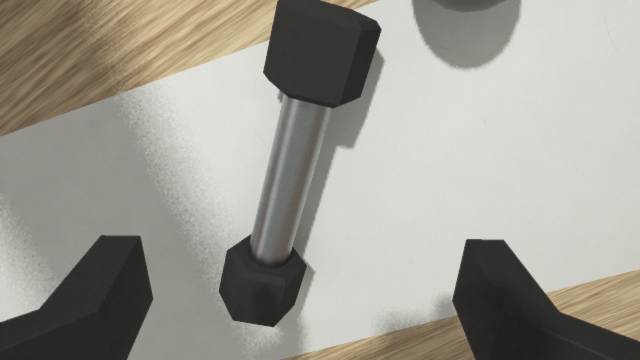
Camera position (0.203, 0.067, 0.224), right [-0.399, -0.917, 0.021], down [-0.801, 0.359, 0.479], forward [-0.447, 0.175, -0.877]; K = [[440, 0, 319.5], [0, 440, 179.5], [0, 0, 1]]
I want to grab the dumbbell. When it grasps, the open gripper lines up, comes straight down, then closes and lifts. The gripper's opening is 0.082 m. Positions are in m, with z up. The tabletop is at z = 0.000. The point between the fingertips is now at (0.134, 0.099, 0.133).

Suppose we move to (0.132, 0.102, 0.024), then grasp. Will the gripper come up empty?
Yes

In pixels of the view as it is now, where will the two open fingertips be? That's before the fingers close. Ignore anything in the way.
(217, 124) and (386, 127)

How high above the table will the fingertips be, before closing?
0.024 m

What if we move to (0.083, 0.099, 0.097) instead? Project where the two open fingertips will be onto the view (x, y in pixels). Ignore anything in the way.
(253, 300) and (464, 301)

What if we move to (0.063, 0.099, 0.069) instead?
(280, 286) and (456, 287)

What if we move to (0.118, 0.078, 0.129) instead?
(249, 274) and (540, 276)

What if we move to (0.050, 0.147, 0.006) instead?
(225, 254) and (357, 256)

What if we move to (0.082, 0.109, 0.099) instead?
(231, 313) and (442, 314)

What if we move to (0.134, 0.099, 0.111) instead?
(171, 220) and (437, 223)

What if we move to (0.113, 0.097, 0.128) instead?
(198, 305) and (476, 307)

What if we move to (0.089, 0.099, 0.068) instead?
(254, 242) and (440, 243)
